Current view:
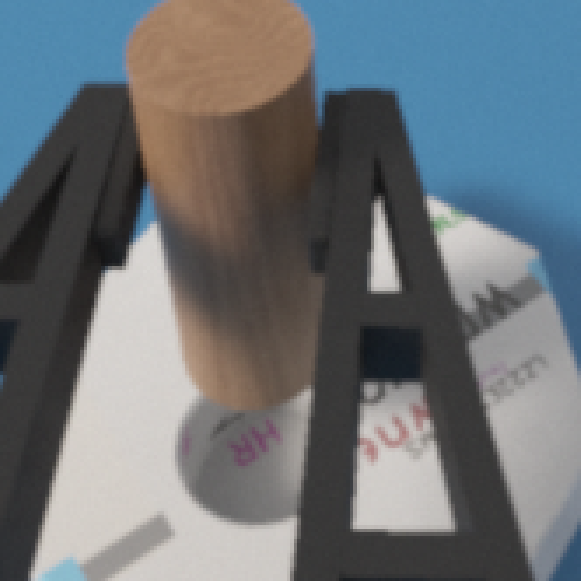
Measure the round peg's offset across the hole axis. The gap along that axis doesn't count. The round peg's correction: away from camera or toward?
Toward the camera.

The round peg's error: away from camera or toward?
Away from the camera.

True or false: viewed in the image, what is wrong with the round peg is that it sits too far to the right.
True

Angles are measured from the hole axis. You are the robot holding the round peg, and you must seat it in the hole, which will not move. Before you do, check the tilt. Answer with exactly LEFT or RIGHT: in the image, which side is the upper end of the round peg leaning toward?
RIGHT

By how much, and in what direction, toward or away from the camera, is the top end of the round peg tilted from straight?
2° away from the camera
